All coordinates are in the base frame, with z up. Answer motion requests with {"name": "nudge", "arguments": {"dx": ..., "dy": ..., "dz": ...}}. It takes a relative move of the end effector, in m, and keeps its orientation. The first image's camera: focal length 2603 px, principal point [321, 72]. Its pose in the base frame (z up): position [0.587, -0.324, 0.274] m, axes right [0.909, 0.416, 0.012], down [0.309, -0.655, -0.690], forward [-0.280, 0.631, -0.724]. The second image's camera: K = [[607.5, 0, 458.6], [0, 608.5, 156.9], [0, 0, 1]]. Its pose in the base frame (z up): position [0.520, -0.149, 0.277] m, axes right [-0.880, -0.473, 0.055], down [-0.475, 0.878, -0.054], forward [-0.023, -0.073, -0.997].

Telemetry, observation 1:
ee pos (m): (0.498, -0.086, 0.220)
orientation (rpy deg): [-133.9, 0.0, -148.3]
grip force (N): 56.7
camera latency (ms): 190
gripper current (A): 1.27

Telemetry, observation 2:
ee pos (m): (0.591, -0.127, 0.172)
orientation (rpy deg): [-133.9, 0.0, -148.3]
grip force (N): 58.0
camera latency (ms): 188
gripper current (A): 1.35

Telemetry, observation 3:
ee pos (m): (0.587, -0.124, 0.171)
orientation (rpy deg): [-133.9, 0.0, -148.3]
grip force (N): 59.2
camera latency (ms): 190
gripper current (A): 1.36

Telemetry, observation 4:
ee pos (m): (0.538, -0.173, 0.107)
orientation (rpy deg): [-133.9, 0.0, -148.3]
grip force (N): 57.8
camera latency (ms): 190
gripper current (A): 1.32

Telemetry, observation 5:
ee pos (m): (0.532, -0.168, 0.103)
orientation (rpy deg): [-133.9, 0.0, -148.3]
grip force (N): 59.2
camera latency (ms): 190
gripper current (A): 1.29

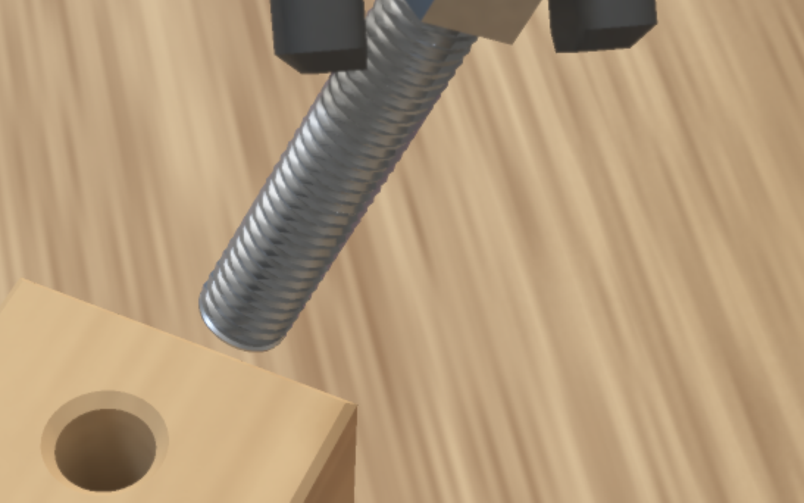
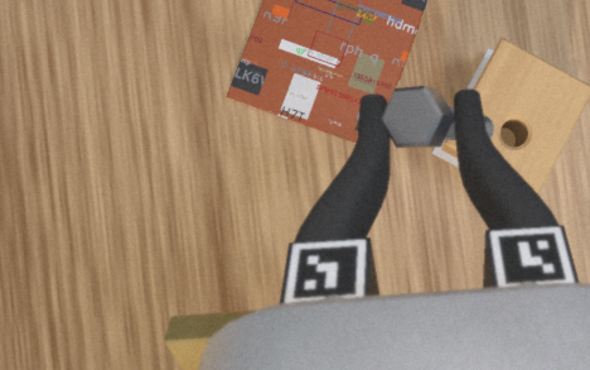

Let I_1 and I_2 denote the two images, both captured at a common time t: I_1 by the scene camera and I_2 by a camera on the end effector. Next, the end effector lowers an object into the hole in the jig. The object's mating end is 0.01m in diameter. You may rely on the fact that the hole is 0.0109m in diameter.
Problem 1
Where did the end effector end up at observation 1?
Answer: (0.498, -0.086, 0.220)
